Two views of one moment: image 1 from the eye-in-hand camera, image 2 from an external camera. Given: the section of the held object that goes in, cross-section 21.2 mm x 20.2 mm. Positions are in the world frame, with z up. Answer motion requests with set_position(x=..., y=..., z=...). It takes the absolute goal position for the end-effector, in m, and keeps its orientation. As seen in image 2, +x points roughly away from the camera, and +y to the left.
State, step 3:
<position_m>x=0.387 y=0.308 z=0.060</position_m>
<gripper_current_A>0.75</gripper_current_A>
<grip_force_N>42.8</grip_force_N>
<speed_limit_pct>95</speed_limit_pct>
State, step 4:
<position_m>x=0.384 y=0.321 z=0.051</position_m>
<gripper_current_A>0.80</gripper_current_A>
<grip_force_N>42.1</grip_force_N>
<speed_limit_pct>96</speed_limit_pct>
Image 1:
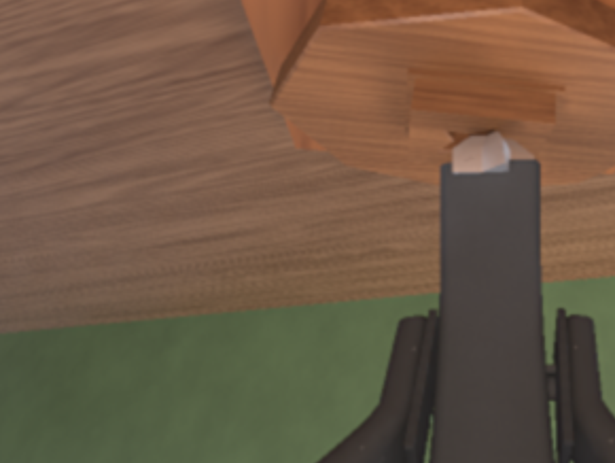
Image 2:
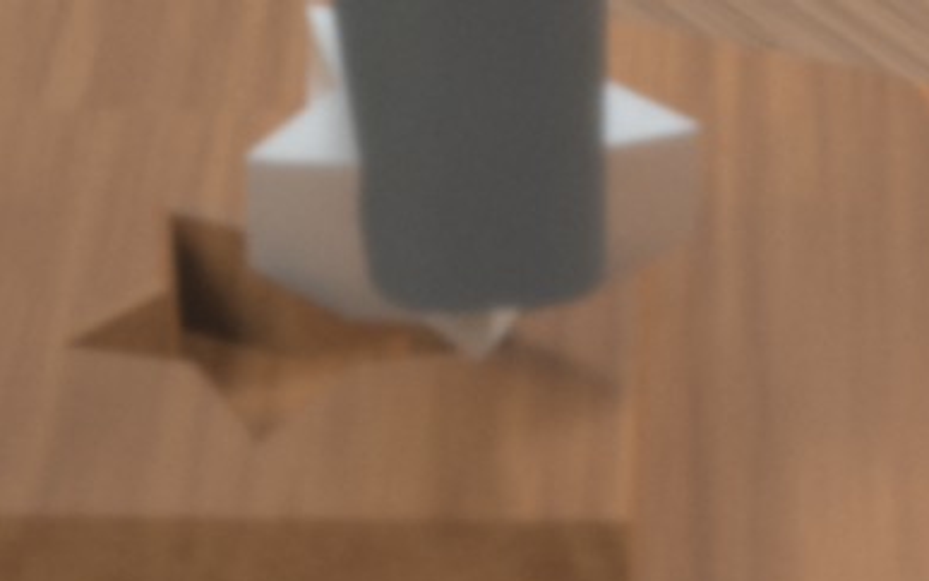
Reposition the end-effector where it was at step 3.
set_position(x=0.387, y=0.308, z=0.060)

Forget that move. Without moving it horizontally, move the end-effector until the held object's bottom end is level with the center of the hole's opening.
set_position(x=0.384, y=0.321, z=0.048)

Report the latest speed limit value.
96%
